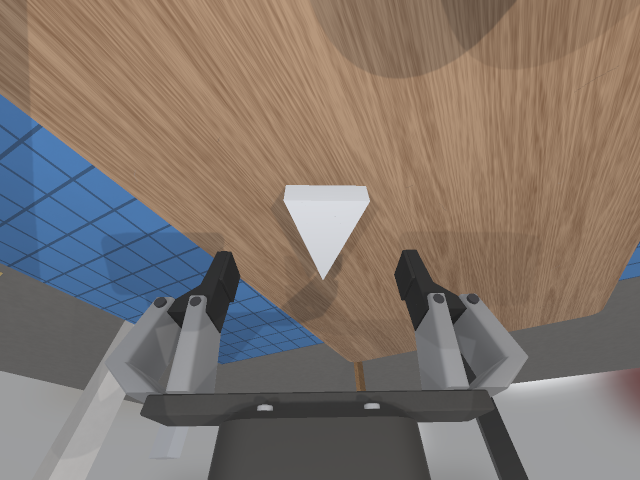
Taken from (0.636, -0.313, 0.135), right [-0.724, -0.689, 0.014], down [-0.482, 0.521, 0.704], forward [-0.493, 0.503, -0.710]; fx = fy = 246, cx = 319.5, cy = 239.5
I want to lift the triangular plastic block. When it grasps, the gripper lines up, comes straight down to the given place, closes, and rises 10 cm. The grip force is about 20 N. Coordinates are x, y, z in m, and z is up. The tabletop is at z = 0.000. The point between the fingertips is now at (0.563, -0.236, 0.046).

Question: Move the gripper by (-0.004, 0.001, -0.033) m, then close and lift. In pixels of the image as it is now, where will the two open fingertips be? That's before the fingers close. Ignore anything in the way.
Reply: (252, 229) and (388, 228)

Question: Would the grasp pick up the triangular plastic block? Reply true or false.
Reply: true
